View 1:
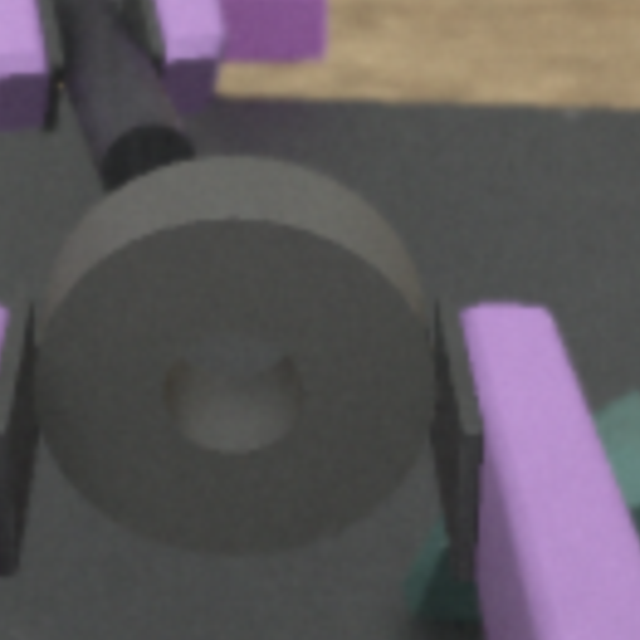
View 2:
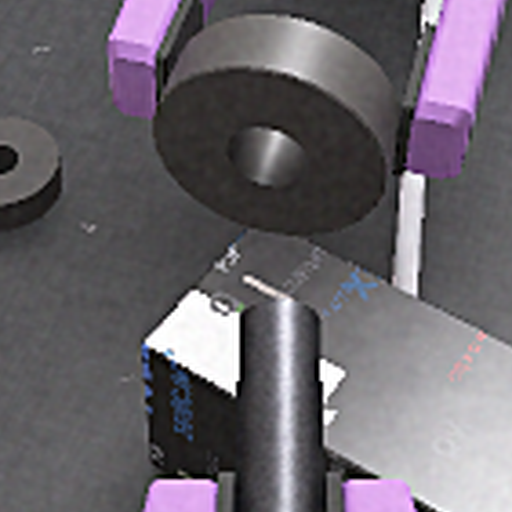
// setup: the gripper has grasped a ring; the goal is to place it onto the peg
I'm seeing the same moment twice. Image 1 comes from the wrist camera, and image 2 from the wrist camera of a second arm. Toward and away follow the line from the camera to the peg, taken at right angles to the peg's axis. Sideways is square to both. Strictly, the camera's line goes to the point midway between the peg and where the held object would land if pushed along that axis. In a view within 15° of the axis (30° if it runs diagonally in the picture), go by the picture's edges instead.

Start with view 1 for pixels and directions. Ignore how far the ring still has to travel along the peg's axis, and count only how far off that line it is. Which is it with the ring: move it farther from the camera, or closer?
Move it closer to the camera, 1.2 mm.
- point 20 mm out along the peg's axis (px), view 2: (279, 181)
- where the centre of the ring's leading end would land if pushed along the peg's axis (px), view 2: (265, 326)
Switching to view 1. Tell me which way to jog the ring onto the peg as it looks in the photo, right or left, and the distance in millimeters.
Left, 1.1 millimeters
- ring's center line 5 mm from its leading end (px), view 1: (233, 359)
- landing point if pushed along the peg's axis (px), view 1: (165, 173)
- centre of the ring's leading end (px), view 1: (233, 321)
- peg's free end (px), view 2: (279, 323)
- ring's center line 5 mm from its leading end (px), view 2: (277, 128)
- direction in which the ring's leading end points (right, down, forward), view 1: [0.03, -0.36, 0.93]
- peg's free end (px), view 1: (149, 168)
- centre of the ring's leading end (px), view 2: (267, 157)
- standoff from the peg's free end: 24.3 mm
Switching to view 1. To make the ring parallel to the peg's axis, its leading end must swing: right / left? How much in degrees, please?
left, 13.8°
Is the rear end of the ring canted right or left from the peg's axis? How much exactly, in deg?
left, 13.8°
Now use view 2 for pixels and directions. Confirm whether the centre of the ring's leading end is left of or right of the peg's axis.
left
